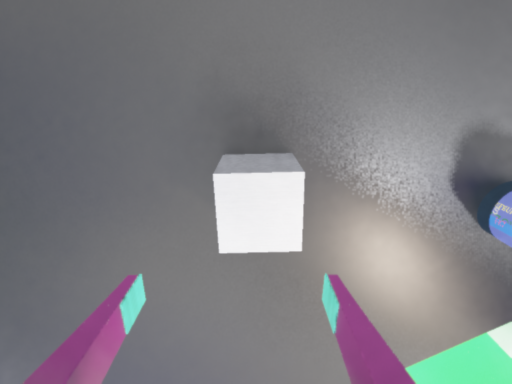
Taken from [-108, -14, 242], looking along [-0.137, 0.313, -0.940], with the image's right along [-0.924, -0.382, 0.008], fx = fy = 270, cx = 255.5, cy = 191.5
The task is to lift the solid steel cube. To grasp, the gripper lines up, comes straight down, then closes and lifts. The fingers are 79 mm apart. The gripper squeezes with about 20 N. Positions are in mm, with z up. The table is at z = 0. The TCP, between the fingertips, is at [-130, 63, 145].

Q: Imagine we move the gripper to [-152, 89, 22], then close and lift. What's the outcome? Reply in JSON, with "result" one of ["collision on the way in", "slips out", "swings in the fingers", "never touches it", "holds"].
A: {"result": "swings in the fingers"}

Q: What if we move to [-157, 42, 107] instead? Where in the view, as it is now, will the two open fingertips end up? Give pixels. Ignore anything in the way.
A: [224, 227] and [365, 227]

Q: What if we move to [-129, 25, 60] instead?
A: [202, 161] and [317, 161]

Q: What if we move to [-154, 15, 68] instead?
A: [242, 164] and [361, 165]

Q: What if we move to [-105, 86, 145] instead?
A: [75, 307] and [249, 307]
